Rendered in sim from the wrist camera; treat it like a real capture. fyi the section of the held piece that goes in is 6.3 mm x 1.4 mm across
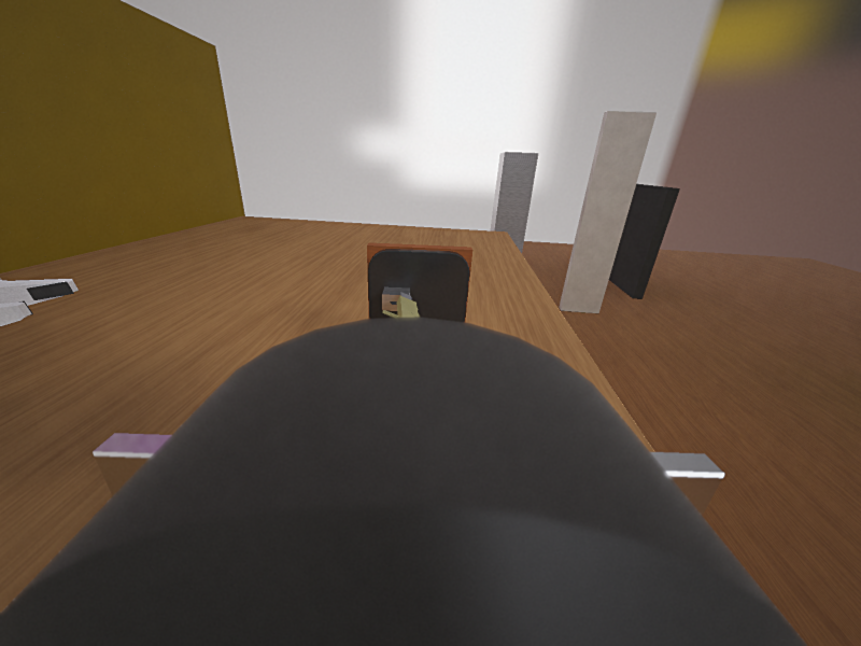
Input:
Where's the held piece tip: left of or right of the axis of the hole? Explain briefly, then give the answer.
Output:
Tip at (405, 294), hole at (395, 303)
Gap along the axis ≈ 0.5 mm
Pushed straight in, it lands at (405, 294)
Its miss has a component of 8.2 px right
Scale that way ≈ 1.81 px/mm
Offset = 8.2 / 1.81 = 4.5 mm
Answer: right
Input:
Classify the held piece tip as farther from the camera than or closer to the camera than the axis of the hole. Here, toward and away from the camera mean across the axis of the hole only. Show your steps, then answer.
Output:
Tip at (405, 294), hole at (395, 303)
Gap along the axis ≈ 0.5 mm
Pushed straight in, it lands at (405, 294)
Its miss has a component of 10.1 px closer to the camera
Scale that way ≈ 1.68 px/mm
Offset = 10.1 / 1.68 = 6.0 mm
Answer: closer
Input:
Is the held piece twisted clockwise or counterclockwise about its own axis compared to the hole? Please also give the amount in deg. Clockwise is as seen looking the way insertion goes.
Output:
24° clockwise
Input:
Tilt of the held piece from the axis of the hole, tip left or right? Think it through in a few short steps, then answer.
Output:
Tip at (405, 294)
20 mm back along its center line: (407, 309)
If it were straight, that would be at (403, 309)
The difference has a component of 3.9 px right
At about 2.02 px/mm, that's 3.9 / 2.02 = 1.9 mm
Its back end leans asin(1.9 / 20) = 5° that way, so its tip points left
Answer: left
